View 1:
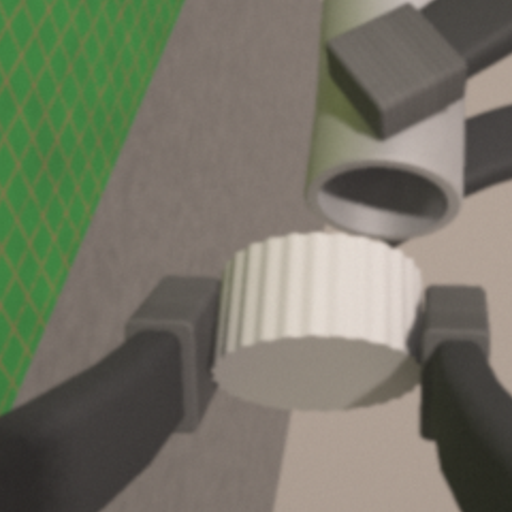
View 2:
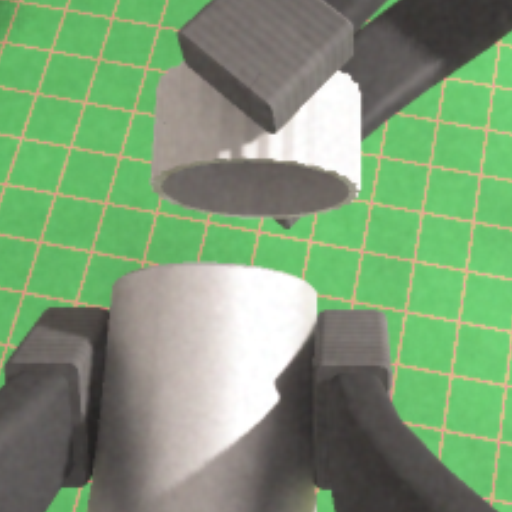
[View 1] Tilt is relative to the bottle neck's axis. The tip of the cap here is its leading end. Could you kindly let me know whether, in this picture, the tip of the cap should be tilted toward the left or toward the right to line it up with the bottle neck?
The tip should be tilted toward the right.
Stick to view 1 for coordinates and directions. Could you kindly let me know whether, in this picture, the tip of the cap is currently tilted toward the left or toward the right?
The tip is tilted toward the left.
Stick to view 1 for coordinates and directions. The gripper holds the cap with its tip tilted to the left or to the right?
The tip is tilted to the left.
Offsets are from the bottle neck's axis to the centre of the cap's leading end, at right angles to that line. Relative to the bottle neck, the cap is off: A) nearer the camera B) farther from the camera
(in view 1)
A
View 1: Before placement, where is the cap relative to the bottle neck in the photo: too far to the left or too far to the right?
It's too far to the left.
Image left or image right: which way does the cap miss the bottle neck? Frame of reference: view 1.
Image left
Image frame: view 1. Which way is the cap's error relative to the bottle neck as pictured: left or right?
Left
